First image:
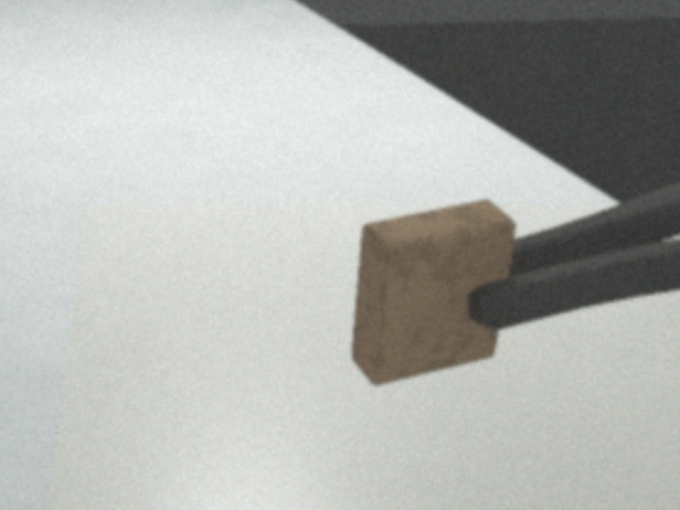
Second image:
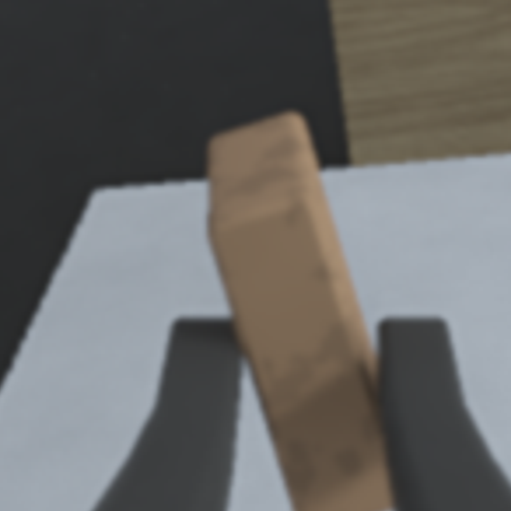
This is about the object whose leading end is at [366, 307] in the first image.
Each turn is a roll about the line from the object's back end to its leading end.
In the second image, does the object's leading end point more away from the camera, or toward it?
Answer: Away
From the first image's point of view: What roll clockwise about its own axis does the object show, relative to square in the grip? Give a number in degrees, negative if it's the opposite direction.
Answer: +17
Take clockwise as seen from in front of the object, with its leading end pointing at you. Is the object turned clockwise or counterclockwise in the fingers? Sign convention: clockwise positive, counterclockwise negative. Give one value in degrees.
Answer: +17
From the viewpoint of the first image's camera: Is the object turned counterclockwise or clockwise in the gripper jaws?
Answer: Clockwise
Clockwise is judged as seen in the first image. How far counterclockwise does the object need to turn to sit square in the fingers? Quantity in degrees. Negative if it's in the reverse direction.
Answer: +17
